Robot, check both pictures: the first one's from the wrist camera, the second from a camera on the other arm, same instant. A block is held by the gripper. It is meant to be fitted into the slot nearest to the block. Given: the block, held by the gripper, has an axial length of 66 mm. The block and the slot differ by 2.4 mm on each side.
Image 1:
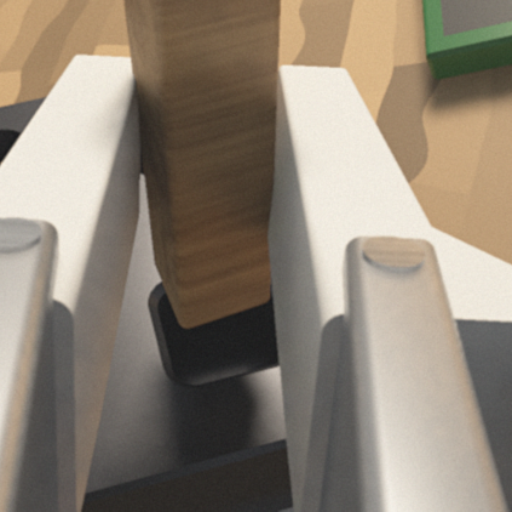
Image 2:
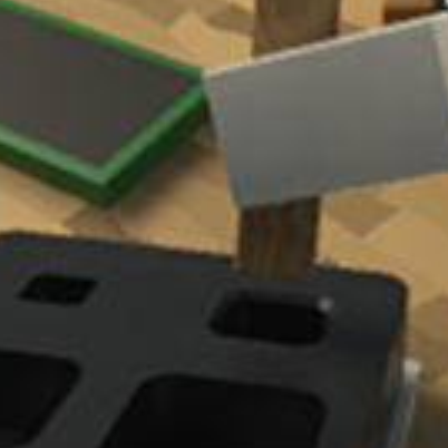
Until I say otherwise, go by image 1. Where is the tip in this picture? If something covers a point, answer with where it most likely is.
(211, 281)
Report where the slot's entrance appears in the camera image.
(221, 319)
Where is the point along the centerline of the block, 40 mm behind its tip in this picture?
(202, 83)
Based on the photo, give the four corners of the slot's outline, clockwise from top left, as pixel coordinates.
(152, 288), (260, 261), (296, 353), (176, 385)
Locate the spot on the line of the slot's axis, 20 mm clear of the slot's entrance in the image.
(213, 239)
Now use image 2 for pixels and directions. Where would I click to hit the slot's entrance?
(272, 316)
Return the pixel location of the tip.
(276, 264)
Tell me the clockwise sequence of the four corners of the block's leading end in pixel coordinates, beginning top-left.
(246, 248), (312, 255), (307, 280), (238, 273)
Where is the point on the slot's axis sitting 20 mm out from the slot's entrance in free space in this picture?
(276, 216)
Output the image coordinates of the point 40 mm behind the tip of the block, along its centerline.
(294, 51)
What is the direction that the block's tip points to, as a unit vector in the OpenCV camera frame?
[-0.08, 0.95, 0.31]
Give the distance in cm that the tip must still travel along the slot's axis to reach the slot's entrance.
1.11 cm
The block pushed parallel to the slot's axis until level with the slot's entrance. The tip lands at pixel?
(274, 318)
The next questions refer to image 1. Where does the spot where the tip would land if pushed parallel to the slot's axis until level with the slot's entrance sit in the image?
(215, 324)
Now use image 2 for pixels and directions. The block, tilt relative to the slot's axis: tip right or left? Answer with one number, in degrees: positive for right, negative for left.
-3
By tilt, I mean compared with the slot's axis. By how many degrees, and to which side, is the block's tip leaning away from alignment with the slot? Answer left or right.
3 degrees, left
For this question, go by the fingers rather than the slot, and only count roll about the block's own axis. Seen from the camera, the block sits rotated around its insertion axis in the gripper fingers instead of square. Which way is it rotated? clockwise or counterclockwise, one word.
counterclockwise
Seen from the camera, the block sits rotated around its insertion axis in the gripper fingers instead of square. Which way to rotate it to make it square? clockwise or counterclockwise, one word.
clockwise
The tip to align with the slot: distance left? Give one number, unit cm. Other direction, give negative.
0.03
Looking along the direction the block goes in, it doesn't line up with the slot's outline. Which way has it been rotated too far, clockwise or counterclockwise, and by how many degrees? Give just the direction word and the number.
counterclockwise 6
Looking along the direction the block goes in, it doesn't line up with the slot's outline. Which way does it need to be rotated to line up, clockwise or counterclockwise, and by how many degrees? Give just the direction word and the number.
clockwise 6
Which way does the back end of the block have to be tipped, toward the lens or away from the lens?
Toward the lens
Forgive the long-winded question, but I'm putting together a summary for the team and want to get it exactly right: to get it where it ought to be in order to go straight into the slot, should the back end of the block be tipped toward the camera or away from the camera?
Toward
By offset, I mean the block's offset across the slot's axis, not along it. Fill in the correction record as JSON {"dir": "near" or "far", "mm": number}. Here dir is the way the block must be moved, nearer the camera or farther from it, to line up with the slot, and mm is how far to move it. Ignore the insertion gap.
{"dir": "far", "mm": 1.2}
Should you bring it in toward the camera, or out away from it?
Out away from it
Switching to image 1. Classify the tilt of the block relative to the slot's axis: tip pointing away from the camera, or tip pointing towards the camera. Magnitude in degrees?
away, 2°
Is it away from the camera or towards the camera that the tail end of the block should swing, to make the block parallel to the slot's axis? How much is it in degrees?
away, 2°
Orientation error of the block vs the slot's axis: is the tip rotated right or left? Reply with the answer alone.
left
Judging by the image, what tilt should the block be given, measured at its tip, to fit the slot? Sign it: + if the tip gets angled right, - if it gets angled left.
2°
